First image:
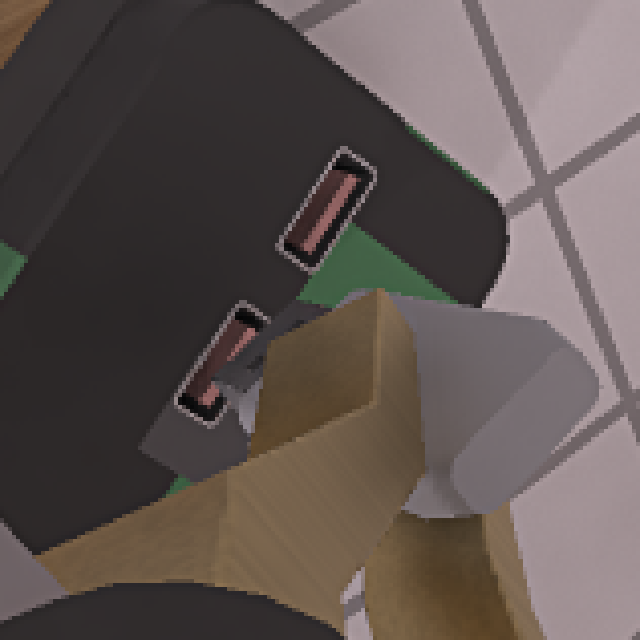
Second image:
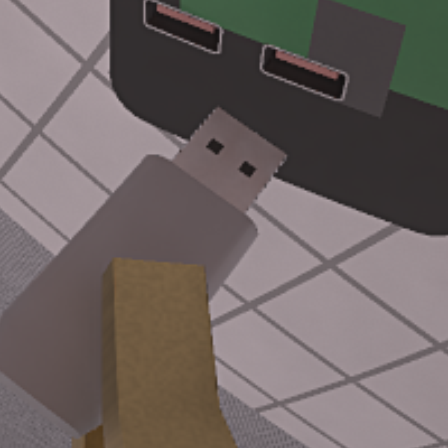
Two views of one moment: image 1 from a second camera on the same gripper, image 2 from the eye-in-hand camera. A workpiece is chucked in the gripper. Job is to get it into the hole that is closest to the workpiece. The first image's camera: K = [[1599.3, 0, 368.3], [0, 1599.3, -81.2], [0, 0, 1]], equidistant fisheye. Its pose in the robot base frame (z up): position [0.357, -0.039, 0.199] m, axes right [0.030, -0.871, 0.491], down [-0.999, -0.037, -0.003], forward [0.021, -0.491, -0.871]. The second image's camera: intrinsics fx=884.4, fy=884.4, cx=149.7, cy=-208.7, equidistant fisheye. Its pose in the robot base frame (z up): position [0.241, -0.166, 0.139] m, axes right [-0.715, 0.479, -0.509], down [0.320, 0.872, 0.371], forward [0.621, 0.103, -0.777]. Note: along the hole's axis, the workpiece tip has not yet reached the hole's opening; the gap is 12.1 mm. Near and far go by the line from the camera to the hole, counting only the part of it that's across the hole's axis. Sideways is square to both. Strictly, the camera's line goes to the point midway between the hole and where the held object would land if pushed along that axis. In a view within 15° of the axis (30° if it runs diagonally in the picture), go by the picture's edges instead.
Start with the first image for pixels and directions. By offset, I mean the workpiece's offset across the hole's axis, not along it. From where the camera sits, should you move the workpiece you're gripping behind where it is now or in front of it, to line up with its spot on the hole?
Behind
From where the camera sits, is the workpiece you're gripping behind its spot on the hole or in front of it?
In front
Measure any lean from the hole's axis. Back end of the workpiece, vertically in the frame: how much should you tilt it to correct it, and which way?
5°, down
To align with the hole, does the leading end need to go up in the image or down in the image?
Down
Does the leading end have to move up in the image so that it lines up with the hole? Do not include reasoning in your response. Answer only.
No
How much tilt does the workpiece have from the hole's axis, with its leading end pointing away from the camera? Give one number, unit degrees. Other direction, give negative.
5
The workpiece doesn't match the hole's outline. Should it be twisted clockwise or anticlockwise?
anticlockwise
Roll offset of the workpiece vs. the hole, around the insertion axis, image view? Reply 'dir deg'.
cw 16
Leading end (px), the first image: (265, 354)
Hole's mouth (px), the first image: (226, 364)
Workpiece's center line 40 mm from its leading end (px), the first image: (477, 416)
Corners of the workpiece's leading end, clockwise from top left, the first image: (208, 378), (294, 297), (320, 330), (235, 411)
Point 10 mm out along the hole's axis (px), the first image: (267, 388)
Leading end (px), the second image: (248, 136)
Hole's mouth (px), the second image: (303, 72)
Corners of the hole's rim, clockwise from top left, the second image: (265, 44), (347, 74), (341, 100), (261, 70)
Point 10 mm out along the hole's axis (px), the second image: (274, 116)
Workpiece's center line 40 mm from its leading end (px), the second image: (67, 357)
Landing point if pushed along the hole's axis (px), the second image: (283, 83)
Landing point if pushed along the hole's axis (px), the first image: (215, 327)
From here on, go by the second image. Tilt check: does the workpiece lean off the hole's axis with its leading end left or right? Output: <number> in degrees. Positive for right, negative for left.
3
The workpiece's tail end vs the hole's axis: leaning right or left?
Left
